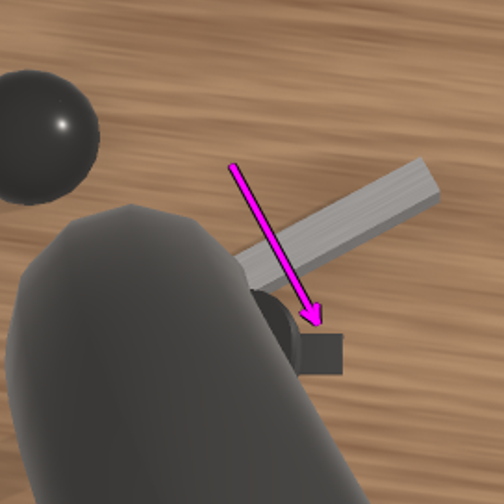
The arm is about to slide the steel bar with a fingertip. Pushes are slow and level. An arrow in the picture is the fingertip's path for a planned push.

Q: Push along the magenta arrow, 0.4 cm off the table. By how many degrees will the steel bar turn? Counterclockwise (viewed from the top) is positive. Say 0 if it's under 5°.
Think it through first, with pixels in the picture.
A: The push goes from (232, 166) to (316, 322).
In the picture, it goes mostly down.
The center of mass is at (322, 237). Projected to the push's height, it's at (323, 241).
The push's line passes left of the center of mass.
Pushing down, left of the center of mass, turns it counterclockwise.
Answer: 47
